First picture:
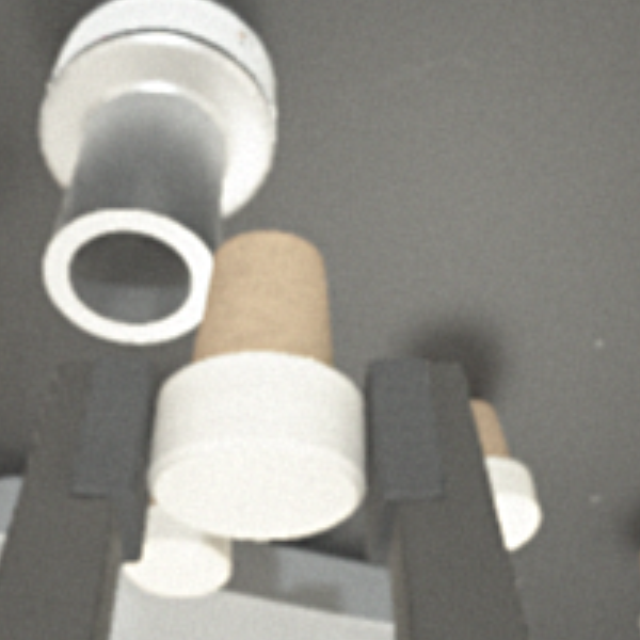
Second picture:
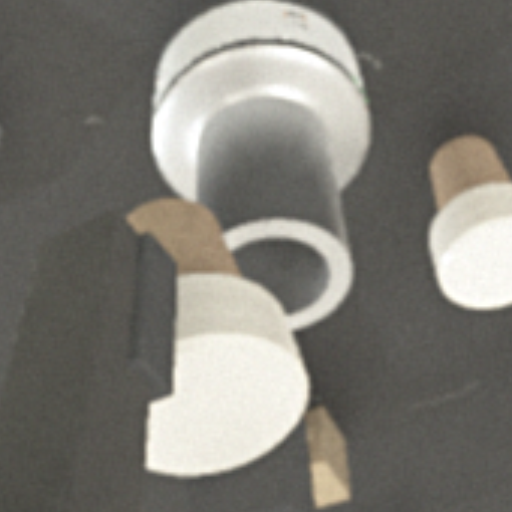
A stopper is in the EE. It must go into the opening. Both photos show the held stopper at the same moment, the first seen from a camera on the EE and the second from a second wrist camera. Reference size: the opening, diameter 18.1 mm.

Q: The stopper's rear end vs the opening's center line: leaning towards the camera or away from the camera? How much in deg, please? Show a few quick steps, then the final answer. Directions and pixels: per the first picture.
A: Tip at (267, 269)
30 mm back along its center line: (257, 465)
If it were straight, that would be at (265, 438)
The difference has a component of 31.4 px away from the camera
At about 5.74 px/mm, that's 31.4 / 5.74 = 5.5 mm
Its rear end leans asin(5.5 / 30) = 11° that way, so its tip points towards the camera
Answer: away, 11 degrees
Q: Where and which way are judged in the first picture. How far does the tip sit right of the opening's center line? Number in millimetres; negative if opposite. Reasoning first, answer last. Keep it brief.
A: Tip at (267, 269), opening at (130, 279)
Gap along the axis ≈ 5.2 mm
Pushed straight in, it lands at (267, 245)
Its miss has a component of 133.6 px right
Scale that way ≈ 7.26 px/mm
Offset = 133.6 / 7.26 = 18.4 mm
Answer: +18.4
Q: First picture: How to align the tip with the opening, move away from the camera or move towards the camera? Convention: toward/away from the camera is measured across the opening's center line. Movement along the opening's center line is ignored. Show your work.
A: The first picture: tip at (267, 269), opening at (130, 279)
The second picture: tip at (168, 240), opening at (272, 279)
Let g be the gap along the axis, d the offset away from the first picture's camera, and s the offset to the right in the first picture
s ≈ 18.4 mm
In the first picture it looks -4.4 mm out along the axis: 0.65 g + 0.76 d - 0.07 s = -4.4
In the second picture it looks -6.7 mm out along the axis: 0.7 g - 0.25 d - 0.67 s = -6.7
Solving: g = 5.0 mm, d = -8.4 mm
Answer: away
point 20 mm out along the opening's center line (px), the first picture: (111, 378)
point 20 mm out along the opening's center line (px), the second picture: (278, 376)
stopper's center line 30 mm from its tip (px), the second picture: (200, 389)
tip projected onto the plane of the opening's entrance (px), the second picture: (169, 217)
